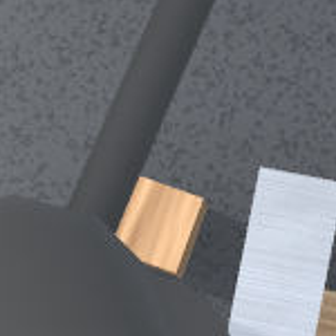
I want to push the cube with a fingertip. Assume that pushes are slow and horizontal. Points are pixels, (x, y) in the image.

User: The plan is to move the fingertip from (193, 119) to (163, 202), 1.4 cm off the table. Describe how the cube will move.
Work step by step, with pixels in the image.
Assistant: In the image, it goes mostly down.
The center of mass is at (155, 226).
The push's line passes through the center of mass.
Pushing down, through the center of mass, slides it with almost no turn.
Answer: It slides along with almost no turn.
